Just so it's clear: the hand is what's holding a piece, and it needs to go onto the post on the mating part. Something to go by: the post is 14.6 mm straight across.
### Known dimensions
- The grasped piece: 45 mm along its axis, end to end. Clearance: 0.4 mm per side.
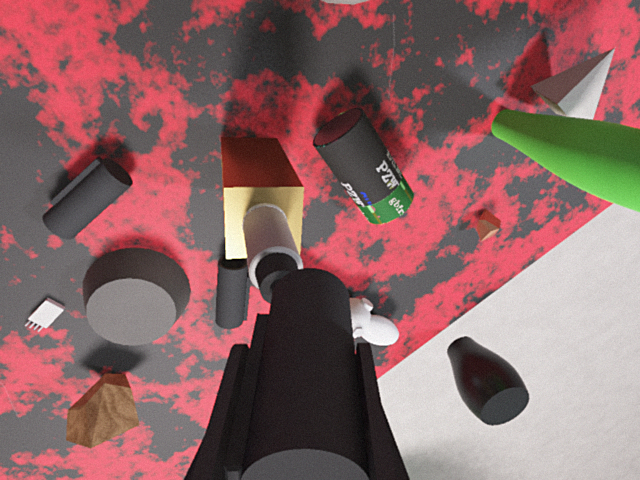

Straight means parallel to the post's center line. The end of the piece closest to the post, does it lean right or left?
It leans right.

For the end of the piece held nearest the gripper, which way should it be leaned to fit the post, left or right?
right

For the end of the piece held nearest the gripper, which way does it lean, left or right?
left

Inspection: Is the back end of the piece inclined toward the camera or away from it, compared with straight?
The back end is inclined 3° toward the camera.

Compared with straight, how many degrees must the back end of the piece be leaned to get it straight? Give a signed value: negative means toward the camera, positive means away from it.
+3°

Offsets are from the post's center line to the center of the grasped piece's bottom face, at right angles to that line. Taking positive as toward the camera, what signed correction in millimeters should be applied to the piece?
-13.6 mm

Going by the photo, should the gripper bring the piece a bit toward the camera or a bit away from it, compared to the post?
A bit away from the camera, 13.6 mm.

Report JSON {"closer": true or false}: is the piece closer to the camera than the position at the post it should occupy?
{"closer": true}

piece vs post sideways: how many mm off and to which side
6.8 mm, right

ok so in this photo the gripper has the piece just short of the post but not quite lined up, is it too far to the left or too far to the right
too far to the right

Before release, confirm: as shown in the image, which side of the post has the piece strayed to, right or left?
Right
